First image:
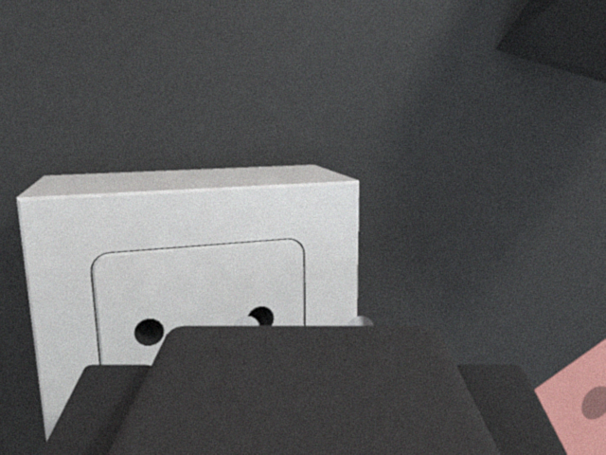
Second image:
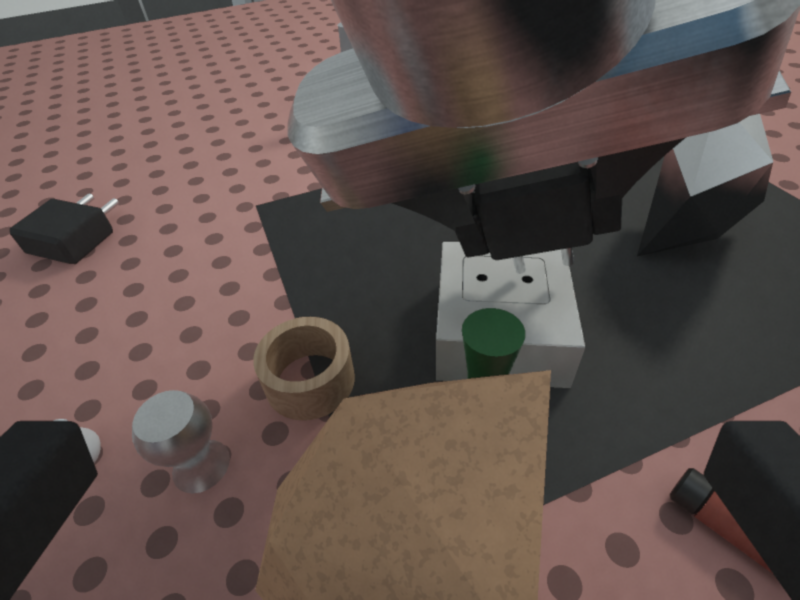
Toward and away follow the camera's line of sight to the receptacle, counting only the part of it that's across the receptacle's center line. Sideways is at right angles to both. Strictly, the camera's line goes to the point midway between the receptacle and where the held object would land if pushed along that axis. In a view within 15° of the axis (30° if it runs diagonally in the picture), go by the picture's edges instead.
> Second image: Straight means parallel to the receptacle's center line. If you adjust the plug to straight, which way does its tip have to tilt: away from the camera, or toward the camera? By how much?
Toward the camera, 8 degrees

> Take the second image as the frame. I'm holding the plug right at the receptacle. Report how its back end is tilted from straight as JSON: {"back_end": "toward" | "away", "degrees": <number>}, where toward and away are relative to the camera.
{"back_end": "toward", "degrees": 8}

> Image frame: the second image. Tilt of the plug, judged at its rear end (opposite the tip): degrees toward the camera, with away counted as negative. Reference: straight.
8°

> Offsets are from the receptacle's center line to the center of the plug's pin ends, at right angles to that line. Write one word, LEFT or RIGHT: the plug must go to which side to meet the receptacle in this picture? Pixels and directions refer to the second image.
LEFT

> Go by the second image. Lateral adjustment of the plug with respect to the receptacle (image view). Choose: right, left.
Left

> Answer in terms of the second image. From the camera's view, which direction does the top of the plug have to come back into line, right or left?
Right

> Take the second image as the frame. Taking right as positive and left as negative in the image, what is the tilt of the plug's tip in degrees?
15°
